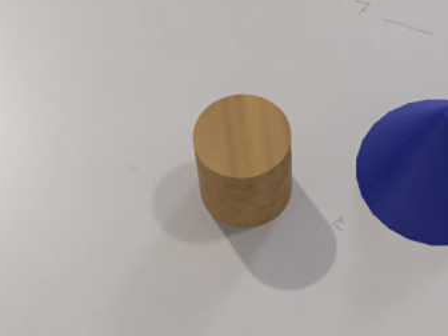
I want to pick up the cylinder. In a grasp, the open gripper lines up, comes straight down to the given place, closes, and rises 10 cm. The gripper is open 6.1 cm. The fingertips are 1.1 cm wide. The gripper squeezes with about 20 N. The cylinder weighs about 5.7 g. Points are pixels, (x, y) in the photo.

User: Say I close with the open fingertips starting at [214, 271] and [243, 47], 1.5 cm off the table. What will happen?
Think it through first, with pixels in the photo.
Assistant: Way in: clear.
The fingers overlap it by 0.9 cm from their tips.
Width at the pads: 2.1 cm
Once gripped, the pads press on it head-on.
Weight: about 5.7 g
Center of mass: [244, 162], 0.3 cm horizontally from the middle of where it's gripped
The pads can hold that.
Answer: It's held firmly, and lifts cleanly.
